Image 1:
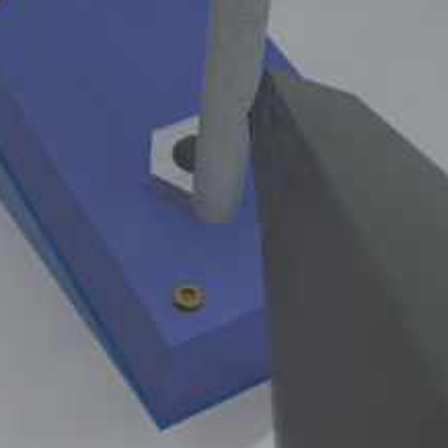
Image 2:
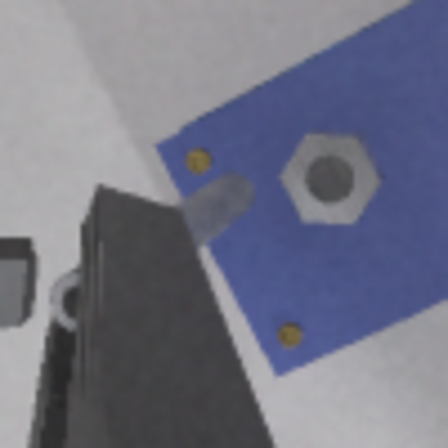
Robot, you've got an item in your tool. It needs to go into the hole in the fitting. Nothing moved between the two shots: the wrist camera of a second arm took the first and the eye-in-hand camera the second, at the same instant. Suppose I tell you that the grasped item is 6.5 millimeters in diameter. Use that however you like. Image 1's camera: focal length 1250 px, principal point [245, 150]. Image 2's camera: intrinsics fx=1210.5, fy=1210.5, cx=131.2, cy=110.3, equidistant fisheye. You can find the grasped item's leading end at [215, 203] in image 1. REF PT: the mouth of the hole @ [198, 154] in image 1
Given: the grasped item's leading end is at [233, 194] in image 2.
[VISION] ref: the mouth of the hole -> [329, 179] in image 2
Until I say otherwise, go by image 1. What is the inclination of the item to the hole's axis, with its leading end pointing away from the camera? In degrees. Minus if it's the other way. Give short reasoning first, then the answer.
Leading end at [215, 203]
30 mm back along its center line: [236, 38]
If it were straight, that would be at [236, 38]
The difference has a component of 0.0 px towards the camera
At about 6.16 px/mm, that's 0.0 / 6.16 = 0.0 mm
Its rear end leans asin(0.0 / 30) = 0° that way
Answer: 0
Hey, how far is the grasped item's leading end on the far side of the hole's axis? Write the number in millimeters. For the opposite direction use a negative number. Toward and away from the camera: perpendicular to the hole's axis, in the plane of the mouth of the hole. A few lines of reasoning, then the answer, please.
Image 1: leading end at [215, 203], hole at [198, 154]
Image 2: leading end at [233, 194], hole at [329, 179]
Let g be the gap along the axis, d the offset away from image 1's camera, and s the offset to the right in image 1
s ≈ 3.1 mm
In image 1 it looks -6.1 mm out along the axis: 0.65 g + 0.76 d - 0.01 s = -6.1
In image 2 it looks 11.5 mm out along the axis: 0.23 g - 0.59 d + 0.77 s = 11.5
Solving: g = 6.0 mm, d = -13.1 mm
Answer: -13.1
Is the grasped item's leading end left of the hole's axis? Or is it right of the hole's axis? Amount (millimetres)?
3.1 mm right
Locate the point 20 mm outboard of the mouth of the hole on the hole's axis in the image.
[208, 53]
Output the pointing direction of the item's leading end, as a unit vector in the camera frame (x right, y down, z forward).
[-0.10, 0.65, 0.75]
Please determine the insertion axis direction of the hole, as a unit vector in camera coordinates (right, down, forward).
[-0.10, 0.65, 0.75]
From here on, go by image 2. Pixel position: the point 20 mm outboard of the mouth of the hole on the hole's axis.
[304, 204]
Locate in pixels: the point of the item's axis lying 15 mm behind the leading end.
[205, 213]
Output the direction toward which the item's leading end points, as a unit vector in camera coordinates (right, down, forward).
[0.32, -0.11, 0.94]
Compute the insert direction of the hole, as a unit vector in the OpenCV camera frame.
[0.32, -0.11, 0.94]
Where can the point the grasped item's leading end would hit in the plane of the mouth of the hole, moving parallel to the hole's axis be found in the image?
[242, 187]
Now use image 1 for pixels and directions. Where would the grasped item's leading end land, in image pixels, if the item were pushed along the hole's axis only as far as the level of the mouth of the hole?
[211, 229]
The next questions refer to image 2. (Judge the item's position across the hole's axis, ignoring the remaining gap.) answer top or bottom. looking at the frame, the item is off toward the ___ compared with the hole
bottom
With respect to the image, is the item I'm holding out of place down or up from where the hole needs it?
down
